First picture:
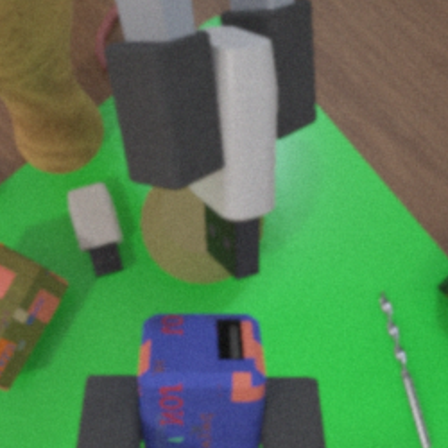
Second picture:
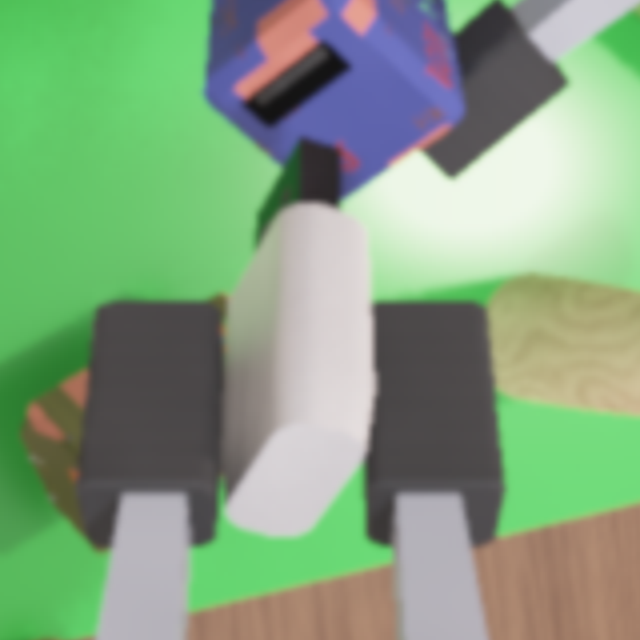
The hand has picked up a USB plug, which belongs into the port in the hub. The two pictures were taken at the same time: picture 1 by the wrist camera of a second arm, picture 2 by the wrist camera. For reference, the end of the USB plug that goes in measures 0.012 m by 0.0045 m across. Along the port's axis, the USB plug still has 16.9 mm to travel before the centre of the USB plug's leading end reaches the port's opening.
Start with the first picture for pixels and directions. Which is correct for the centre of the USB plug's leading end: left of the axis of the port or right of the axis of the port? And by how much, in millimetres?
0.2 mm left
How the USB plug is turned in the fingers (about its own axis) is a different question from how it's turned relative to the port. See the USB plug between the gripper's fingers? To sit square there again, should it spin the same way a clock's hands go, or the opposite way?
It should spin the opposite way to a clock's hands, by 23°.
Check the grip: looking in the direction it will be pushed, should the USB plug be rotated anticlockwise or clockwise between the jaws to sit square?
It should be rotated anticlockwise between the jaws.
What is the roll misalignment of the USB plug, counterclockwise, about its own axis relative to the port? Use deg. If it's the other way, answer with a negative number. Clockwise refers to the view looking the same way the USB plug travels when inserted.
25
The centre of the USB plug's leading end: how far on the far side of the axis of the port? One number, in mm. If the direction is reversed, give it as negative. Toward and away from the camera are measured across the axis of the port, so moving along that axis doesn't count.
0.0
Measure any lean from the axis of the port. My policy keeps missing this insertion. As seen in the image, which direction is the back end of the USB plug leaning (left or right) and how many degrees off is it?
Left, 3 degrees
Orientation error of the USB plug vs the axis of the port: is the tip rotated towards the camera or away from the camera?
towards
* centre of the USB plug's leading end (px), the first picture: [232, 263]
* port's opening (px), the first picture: [230, 338]
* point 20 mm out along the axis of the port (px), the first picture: [233, 247]
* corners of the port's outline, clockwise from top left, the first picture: [215, 318], [241, 318], [245, 360], [217, 360]
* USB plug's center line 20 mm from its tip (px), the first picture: [229, 150]
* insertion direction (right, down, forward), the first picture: [0.00, 0.78, 0.63]
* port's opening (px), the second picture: [296, 85]
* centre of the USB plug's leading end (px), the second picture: [297, 181]
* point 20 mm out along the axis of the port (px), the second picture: [296, 200]
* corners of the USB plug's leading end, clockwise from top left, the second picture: [300, 133], [342, 147], [295, 227], [254, 215]
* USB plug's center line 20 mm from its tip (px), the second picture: [295, 331]
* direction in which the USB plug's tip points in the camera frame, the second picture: [0.02, -0.69, 0.73]
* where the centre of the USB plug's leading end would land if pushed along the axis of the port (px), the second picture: [297, 86]
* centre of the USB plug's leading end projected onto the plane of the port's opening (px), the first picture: [229, 338]
